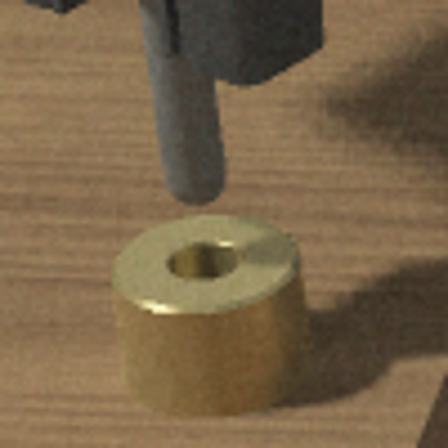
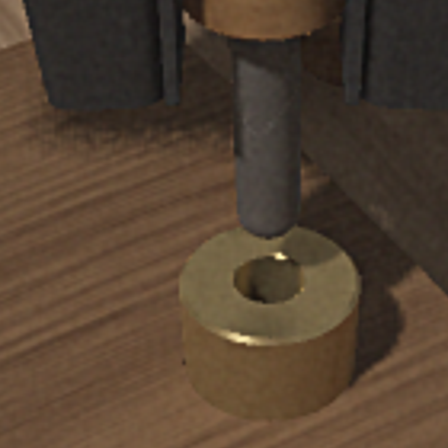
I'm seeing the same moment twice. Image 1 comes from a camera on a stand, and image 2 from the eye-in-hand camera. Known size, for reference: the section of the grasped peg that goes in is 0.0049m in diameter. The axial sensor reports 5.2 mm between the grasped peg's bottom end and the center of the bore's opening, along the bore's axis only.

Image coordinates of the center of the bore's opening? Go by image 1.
(205,260)
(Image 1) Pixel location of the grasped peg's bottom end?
(199,201)
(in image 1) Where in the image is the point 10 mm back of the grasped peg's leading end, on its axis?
(183,88)
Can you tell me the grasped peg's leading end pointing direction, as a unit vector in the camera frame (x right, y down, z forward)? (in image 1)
[0.11, 0.80, 0.59]
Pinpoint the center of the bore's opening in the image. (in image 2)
(269,278)
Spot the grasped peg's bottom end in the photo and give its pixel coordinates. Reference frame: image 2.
(269,231)
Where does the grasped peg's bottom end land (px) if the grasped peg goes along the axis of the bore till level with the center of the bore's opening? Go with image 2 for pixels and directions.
(269,276)
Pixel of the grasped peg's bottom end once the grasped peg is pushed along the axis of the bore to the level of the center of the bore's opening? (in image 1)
(206,259)
